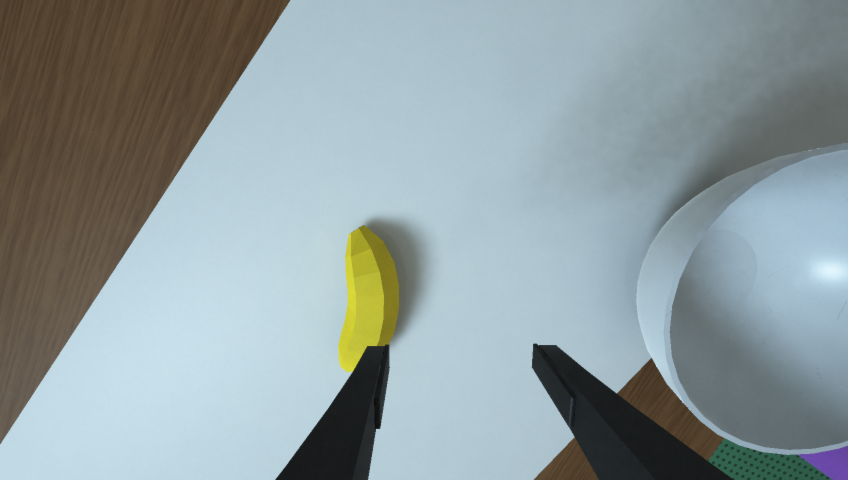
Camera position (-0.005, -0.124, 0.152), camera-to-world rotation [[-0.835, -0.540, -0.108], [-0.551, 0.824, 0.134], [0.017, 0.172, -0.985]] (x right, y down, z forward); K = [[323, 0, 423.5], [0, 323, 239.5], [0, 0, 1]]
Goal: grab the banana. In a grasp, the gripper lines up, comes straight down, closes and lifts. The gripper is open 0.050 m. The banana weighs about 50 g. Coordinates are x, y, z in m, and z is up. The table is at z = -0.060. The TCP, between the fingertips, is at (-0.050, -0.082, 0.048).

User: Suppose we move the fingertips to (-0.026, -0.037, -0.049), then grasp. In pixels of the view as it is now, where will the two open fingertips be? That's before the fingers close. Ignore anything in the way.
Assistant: (334, 312) and (410, 312)

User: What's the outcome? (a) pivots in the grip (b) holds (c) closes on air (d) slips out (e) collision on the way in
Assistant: b
